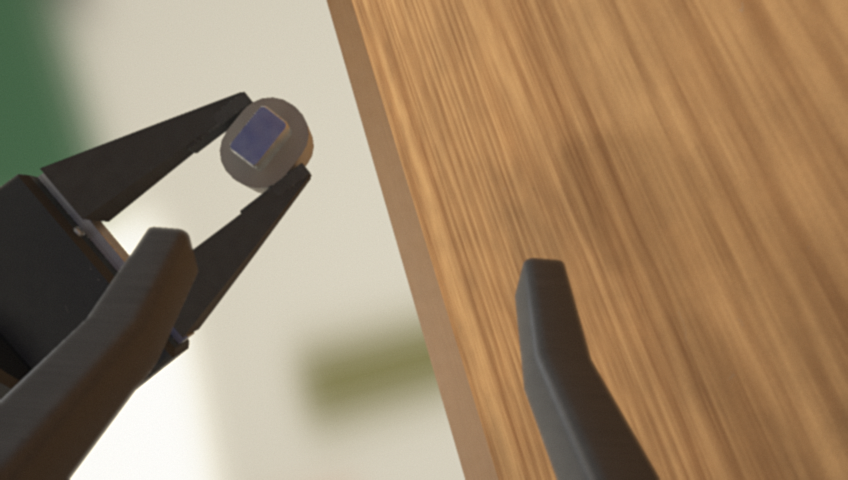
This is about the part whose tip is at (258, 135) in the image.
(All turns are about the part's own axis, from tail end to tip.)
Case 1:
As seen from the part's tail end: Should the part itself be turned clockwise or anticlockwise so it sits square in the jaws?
Anticlockwise
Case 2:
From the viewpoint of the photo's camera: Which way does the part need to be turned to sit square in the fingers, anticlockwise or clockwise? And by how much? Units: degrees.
Clockwise, 13°
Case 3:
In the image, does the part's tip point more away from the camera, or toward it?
Toward
